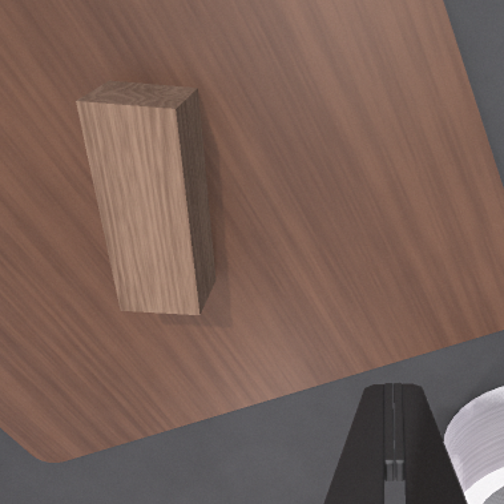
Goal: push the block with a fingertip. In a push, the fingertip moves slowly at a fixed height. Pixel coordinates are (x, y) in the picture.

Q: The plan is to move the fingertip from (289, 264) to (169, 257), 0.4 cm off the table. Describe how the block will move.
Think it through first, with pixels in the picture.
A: In the picture, it goes mostly left.
The center of mass is at (157, 205). Projected to the push's height, it's at (164, 195).
The push's line passes below the center of mass.
Pushing left, below the center of mass, turns it clockwise.
Answer: It slides, and turns clockwise by about 30° (seen from above).
